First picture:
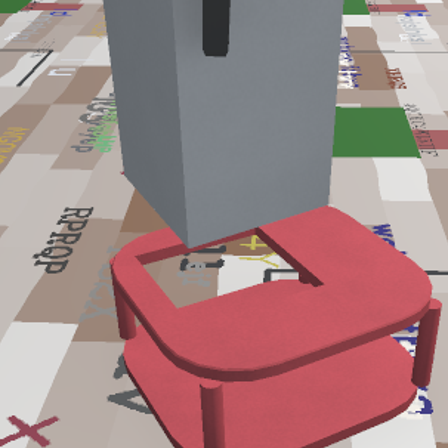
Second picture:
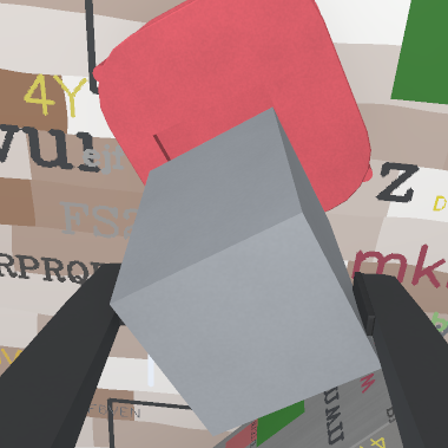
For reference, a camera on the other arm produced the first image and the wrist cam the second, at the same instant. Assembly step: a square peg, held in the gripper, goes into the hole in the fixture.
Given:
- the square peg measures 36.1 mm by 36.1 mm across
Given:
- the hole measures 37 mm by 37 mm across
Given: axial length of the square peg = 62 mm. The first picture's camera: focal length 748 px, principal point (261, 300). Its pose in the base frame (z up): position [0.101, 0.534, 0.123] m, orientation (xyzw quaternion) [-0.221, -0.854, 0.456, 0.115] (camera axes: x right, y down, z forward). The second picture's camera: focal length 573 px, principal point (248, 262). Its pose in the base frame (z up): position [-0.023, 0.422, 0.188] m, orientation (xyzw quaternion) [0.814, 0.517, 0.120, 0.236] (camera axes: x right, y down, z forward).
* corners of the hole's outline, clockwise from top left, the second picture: (152, 135), (263, 82), (313, 191), (209, 234)
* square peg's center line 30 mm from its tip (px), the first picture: (220, 67)
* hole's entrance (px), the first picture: (226, 269)
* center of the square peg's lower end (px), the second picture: (242, 197)
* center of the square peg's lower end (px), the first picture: (223, 189)
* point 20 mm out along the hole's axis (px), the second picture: (229, 189)
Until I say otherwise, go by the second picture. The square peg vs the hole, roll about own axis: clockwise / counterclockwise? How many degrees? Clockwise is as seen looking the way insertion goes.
counterclockwise, 1°
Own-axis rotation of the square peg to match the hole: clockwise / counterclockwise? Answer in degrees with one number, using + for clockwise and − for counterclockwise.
1
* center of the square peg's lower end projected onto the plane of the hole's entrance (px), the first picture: (226, 277)
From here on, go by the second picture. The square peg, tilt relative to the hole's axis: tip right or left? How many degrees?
left, 5°
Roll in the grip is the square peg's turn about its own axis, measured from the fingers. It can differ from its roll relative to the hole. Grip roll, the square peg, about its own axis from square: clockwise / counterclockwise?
counterclockwise
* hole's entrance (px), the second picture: (234, 163)
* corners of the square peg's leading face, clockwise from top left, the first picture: (124, 175), (251, 142), (328, 204), (188, 248)
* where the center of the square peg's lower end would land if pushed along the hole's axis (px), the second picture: (246, 164)
